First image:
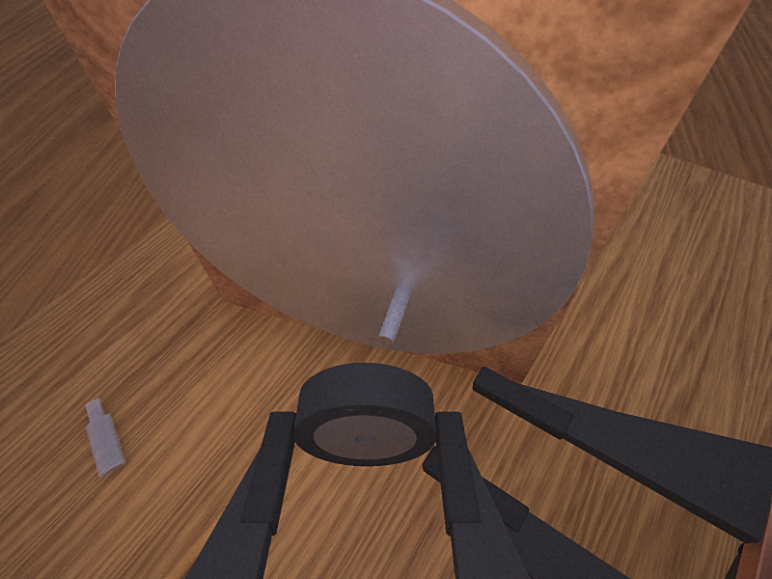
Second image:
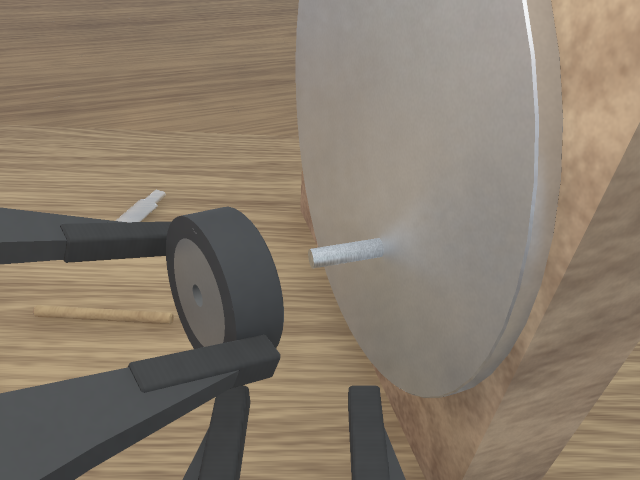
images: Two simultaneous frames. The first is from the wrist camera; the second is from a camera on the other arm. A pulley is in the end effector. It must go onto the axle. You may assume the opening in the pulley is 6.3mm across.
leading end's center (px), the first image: (366, 398)
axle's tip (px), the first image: (385, 340)
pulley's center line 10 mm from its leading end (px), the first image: (365, 426)
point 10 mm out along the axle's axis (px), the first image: (376, 366)
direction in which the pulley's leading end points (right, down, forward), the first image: [0.00, -0.73, 0.68]
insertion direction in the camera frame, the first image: [0.31, -0.78, 0.54]
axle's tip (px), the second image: (310, 258)
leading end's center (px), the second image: (243, 281)
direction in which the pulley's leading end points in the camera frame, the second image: [0.80, -0.22, 0.56]
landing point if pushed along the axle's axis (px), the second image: (309, 270)
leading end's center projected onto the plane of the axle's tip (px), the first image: (384, 347)

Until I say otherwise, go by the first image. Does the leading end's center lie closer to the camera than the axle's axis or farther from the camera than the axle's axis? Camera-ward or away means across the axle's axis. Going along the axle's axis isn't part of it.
farther

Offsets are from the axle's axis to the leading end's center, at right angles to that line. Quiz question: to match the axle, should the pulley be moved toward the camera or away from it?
Toward it

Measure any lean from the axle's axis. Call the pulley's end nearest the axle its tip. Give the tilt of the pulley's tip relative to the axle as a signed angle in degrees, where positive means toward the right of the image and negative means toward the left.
-16°

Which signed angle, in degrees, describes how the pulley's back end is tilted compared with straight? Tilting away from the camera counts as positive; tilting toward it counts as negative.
-11°

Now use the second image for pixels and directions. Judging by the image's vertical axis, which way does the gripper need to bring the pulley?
Up

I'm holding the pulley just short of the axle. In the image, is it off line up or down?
down

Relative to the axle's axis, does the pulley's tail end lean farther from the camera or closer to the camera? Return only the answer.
closer

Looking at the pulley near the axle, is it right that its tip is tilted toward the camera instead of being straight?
No
